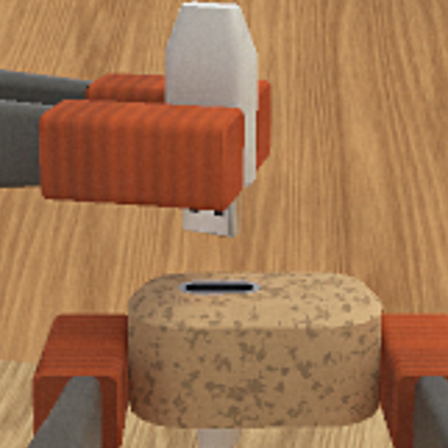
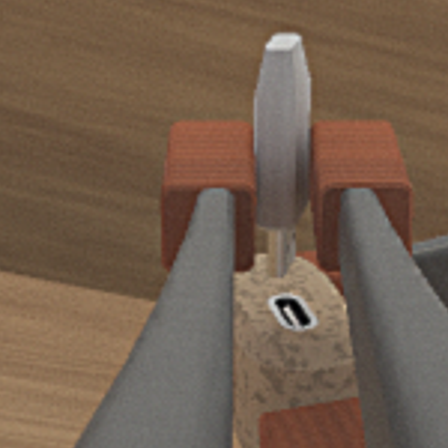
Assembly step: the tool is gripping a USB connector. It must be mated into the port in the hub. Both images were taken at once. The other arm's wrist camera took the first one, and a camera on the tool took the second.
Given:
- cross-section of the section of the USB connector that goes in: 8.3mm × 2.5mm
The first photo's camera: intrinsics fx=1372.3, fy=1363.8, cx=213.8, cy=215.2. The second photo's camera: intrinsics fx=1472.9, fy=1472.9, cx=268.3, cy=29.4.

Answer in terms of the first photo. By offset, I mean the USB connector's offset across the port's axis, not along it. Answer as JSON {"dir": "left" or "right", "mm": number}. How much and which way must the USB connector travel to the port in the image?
{"dir": "right", "mm": 1}

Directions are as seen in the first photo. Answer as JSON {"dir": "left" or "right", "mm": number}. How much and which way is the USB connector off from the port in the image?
{"dir": "left", "mm": 1}

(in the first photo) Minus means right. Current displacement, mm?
1 mm

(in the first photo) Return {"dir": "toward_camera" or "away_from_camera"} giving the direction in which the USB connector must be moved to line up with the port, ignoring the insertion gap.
{"dir": "toward_camera"}
